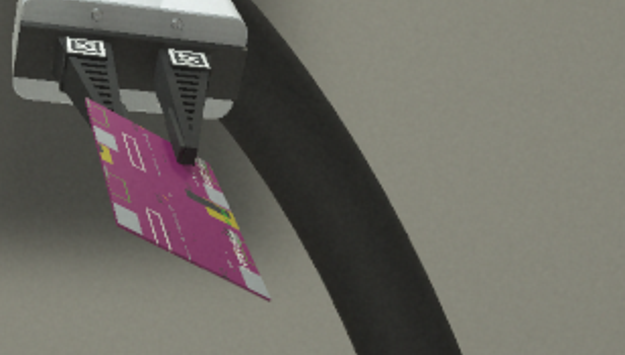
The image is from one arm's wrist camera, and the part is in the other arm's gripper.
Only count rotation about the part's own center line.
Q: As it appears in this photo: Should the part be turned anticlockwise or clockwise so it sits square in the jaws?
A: Anticlockwise

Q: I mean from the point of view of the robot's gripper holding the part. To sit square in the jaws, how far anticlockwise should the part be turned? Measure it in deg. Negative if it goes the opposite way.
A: -24
